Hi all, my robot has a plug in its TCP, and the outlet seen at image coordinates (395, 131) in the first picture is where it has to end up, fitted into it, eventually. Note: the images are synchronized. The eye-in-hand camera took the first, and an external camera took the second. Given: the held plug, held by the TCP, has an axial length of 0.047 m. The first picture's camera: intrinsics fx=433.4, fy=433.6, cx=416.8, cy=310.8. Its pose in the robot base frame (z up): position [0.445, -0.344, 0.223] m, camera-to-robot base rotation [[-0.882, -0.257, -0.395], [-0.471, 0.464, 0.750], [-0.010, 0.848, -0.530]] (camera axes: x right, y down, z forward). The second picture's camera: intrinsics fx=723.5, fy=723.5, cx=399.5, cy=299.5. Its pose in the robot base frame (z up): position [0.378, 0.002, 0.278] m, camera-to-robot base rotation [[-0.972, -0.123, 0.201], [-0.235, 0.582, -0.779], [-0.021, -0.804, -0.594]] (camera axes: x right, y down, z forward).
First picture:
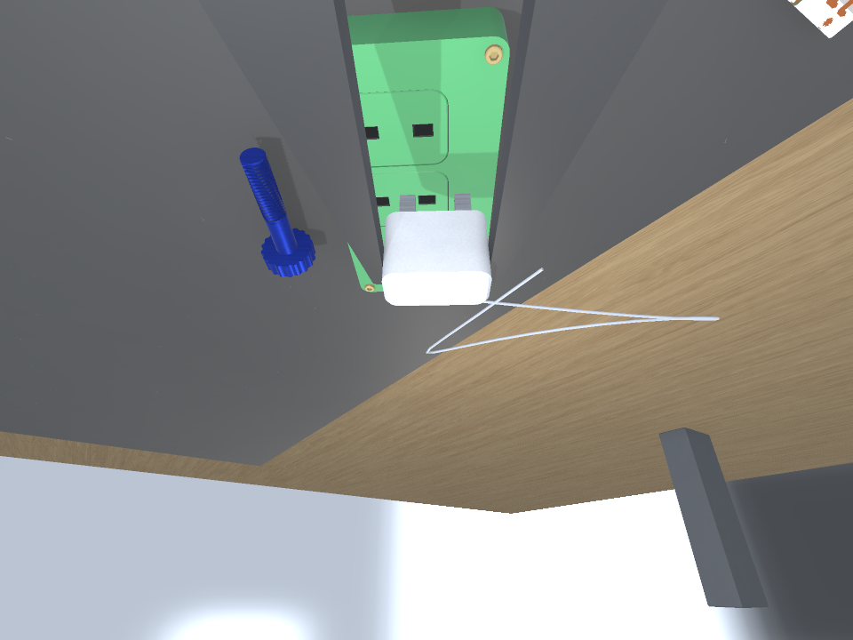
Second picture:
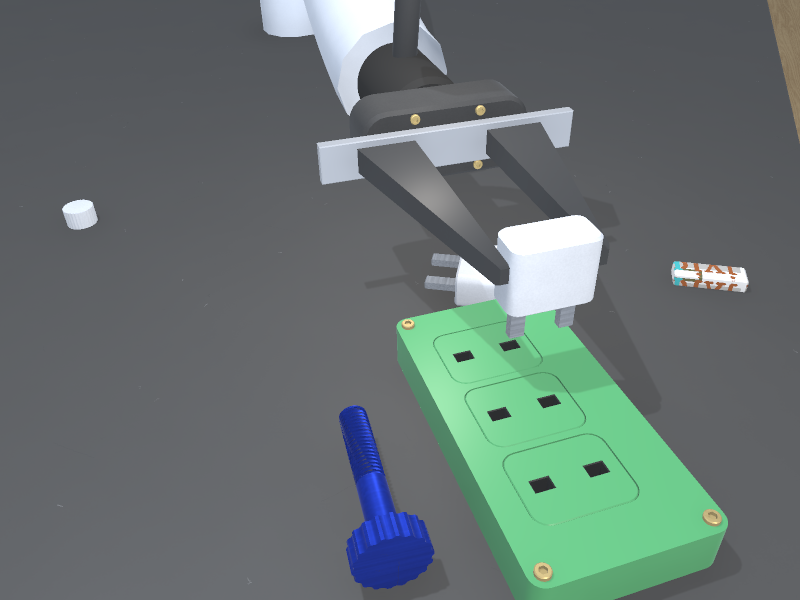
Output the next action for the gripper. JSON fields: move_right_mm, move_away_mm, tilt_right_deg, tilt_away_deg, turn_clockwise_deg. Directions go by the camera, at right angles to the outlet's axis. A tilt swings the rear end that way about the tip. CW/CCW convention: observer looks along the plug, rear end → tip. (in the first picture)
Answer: {"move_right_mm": -16.3, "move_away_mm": -15.2, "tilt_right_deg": 0, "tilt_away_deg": 0, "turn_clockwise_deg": -1}
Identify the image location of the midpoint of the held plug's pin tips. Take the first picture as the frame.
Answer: (434, 197)
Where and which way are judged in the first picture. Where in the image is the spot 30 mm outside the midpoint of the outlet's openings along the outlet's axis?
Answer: (392, 183)
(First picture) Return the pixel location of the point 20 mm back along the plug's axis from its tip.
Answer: (435, 234)
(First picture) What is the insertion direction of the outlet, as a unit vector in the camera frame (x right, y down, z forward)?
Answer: [0.01, -0.85, 0.53]
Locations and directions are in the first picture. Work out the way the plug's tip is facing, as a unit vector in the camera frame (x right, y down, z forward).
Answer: [0.01, -0.85, 0.53]
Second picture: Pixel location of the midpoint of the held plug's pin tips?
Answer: (539, 329)
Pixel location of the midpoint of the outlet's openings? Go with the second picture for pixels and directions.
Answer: (486, 350)
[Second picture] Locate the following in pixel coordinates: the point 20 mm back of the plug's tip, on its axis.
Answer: (543, 290)
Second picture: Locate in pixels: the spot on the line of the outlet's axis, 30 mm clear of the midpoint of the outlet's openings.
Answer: (490, 295)
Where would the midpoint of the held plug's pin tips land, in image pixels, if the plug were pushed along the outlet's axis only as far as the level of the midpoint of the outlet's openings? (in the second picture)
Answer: (534, 366)
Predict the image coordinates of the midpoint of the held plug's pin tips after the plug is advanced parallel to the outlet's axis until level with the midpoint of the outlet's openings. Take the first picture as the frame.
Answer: (434, 163)
